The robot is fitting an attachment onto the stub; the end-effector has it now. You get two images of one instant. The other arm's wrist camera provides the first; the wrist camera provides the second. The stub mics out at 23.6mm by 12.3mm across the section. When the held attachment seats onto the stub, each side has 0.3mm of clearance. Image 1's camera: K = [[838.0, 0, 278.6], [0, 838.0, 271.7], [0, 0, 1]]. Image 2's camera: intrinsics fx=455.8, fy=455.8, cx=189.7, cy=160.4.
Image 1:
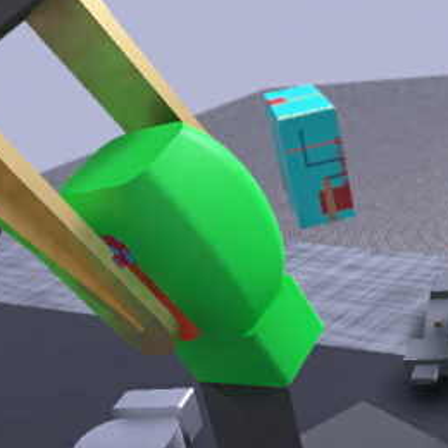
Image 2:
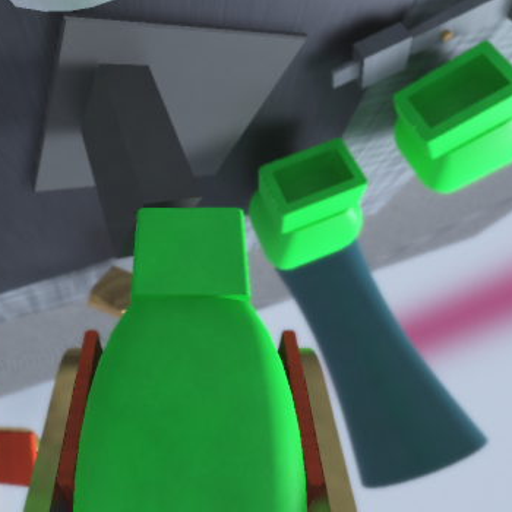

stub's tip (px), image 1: (241, 382)
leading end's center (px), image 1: (259, 354)
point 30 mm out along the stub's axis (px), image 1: (213, 270)
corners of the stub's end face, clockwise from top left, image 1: (198, 378), (238, 358), (288, 386), (244, 408)
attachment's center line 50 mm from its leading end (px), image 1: (147, 196)
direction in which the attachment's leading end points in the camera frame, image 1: [0.47, 0.73, 0.49]
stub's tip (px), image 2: (156, 229)
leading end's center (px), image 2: (190, 246)
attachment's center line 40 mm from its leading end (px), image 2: (190, 475)
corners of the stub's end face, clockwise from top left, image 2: (144, 203), (202, 196), (165, 250), (115, 259)
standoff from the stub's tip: 4.9 mm
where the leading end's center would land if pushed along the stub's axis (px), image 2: (182, 226)
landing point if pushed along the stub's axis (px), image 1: (263, 372)
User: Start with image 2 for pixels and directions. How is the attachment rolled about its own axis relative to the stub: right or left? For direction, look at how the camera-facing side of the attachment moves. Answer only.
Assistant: left
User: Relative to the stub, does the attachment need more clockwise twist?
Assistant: Yes.
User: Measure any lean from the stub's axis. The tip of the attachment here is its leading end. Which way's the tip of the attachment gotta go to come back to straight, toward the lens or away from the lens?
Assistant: Toward
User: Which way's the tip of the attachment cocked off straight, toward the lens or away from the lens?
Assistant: Away
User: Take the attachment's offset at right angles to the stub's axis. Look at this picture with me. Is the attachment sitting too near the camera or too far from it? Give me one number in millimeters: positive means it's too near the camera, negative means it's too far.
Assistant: -3.2 mm
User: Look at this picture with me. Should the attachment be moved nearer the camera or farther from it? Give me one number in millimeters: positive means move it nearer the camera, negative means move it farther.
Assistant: +3.2 mm
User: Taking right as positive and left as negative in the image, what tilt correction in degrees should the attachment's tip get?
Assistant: -18°
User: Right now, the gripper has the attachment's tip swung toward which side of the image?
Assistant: Right
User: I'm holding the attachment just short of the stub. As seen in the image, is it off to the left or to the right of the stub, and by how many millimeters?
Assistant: To the right, 5.5 mm
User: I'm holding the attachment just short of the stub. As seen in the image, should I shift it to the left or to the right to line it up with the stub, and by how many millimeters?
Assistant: To the left, 5.5 mm
